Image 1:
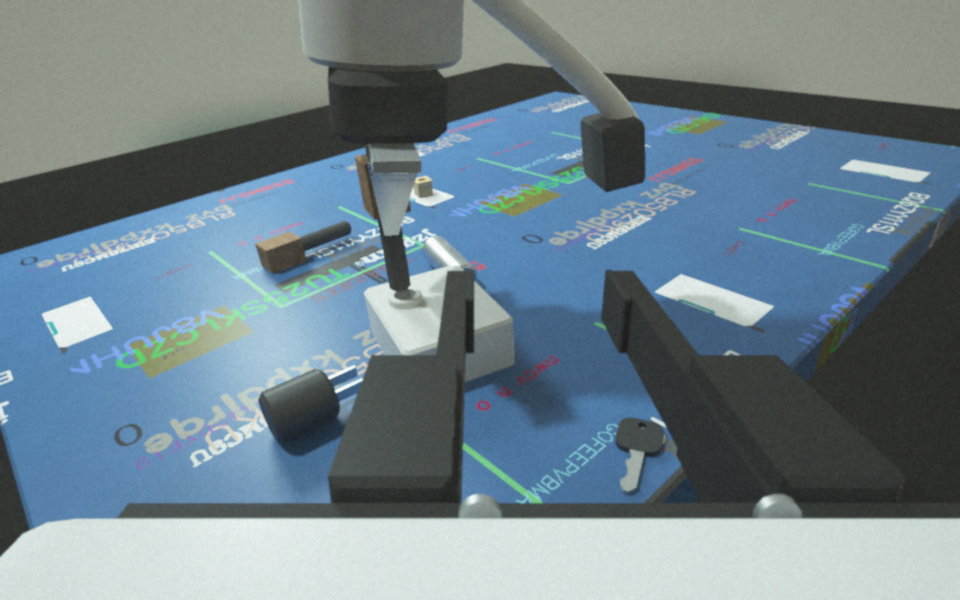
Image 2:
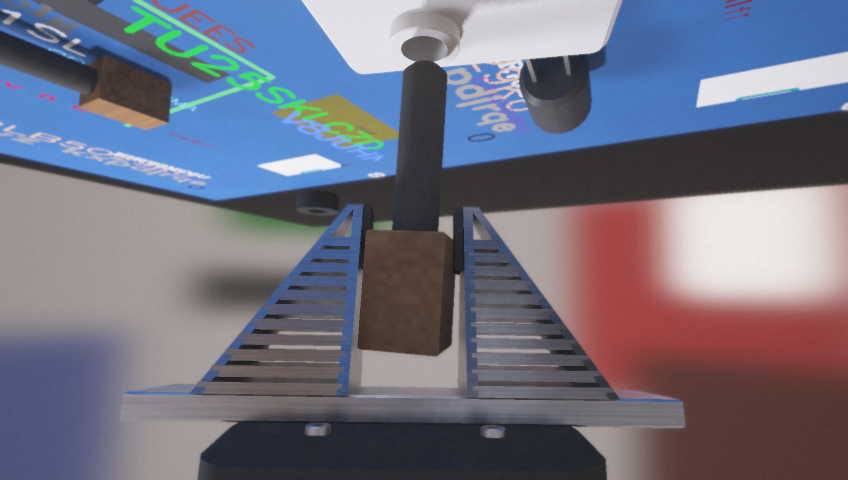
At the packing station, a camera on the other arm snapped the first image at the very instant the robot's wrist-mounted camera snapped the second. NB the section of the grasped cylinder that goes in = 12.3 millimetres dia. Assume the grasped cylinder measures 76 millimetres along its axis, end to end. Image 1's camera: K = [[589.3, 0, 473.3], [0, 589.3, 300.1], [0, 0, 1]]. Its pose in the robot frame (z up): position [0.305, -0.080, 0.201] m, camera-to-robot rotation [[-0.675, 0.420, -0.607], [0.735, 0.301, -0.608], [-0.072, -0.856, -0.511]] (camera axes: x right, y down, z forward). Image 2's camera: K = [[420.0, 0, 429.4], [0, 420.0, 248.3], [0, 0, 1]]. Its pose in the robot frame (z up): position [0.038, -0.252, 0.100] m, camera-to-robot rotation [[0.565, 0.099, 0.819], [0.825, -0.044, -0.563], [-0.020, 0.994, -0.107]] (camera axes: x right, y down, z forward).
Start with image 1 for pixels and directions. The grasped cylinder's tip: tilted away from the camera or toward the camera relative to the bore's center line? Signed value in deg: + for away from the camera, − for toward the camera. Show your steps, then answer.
If it were straight, the grasped cylinder would be seen about 61° from end-on
It's seen about 64° from end-on
Its tail end leans 64 - 61 = 3° away from the camera, so its tip points toward the camera
So: -3

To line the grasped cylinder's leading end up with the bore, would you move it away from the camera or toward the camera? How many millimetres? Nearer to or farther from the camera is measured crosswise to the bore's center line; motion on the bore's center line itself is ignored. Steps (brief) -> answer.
Image 1: tip at (400, 288), bore at (404, 294)
Image 2: tip at (425, 68), bore at (424, 50)
Let g be the gap along the axis, d the offset away from image 1's camera, and s the offset to the right in image 1
s ≈ -1.7 mm
In image 1 it looks 3.4 mm out along the axis: 0.87 g + 0.49 d = 3.4
In image 2 it looks 0.5 mm across the axis (right is positive): -1.0 d + 0.02 s = 0.5
Solving: g = 4.2 mm, d = -0.5 mm
So: 0.5 mm away

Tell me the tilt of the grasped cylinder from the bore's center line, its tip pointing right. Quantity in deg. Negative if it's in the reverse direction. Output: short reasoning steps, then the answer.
Tip at (400, 288)
30 mm back along its center line: (392, 239)
If it were straight, that would be at (393, 240)
The difference has a component of 0.6 px left
At about 1.86 px/mm, that's 0.6 / 1.86 = 0.3 mm
Its tail end leans asin(0.3 / 30) = 1° that way, so its tip points right
So: 1
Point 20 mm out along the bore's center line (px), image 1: (399, 263)
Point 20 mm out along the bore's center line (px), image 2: (422, 120)
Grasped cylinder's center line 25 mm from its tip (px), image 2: (419, 156)
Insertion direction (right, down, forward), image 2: [0.02, -0.99, 0.11]
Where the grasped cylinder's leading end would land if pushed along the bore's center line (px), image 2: (426, 53)
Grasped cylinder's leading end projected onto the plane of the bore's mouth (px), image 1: (401, 295)
